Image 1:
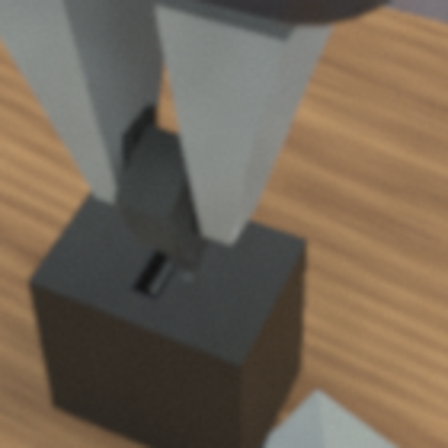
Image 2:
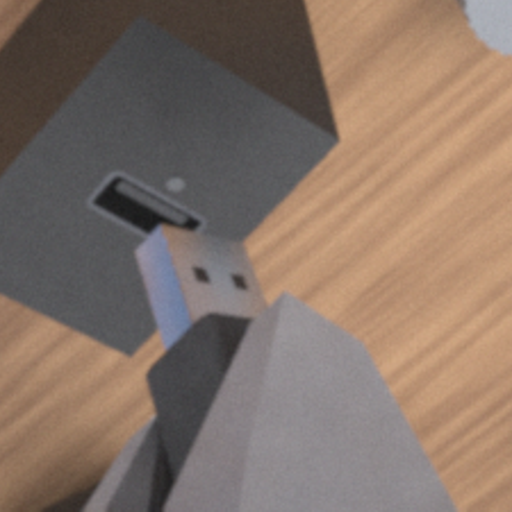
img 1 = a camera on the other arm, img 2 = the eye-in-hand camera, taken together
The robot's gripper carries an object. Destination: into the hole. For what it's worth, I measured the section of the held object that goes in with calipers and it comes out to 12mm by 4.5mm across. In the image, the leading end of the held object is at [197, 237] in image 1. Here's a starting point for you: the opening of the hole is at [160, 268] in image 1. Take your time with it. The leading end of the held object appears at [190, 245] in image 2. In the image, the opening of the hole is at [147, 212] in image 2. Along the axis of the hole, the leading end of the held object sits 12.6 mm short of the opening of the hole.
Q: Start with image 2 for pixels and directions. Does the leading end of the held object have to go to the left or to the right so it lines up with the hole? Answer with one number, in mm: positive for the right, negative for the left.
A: -4.7

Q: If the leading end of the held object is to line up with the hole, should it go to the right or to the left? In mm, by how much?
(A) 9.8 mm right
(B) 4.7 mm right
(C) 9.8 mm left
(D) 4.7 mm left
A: D

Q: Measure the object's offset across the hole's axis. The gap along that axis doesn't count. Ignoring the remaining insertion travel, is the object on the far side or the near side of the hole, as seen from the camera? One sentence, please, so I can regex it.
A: It is on the near side.

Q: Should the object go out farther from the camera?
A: Yes

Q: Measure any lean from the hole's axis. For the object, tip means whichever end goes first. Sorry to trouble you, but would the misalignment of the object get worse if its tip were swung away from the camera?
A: No

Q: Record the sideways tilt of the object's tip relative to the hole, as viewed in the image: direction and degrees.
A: Left, 15.6°

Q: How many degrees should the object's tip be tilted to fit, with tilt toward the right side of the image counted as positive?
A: 15.6°
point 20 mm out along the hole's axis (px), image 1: [154, 194]
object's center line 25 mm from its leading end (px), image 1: [163, 181]
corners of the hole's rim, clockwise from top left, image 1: [163, 237], [189, 246], [156, 300], [130, 289]
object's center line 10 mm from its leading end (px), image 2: [220, 330]
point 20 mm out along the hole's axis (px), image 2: [144, 346]
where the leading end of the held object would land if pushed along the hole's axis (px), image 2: [187, 169]
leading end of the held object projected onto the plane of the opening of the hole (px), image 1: [199, 283]

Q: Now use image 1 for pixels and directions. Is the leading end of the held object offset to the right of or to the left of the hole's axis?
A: right

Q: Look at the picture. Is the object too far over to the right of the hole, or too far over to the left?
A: right
